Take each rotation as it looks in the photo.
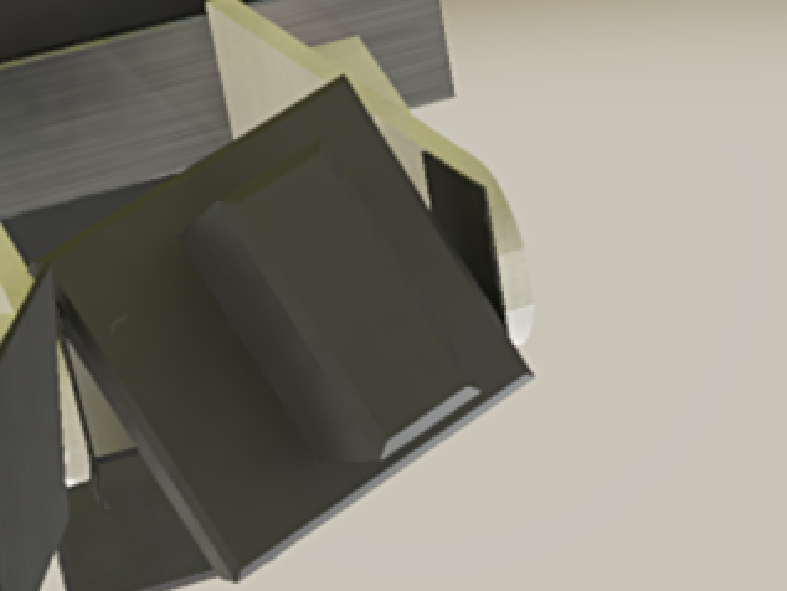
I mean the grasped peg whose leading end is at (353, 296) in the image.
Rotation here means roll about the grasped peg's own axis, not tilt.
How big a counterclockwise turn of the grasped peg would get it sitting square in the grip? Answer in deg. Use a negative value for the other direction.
-16.0
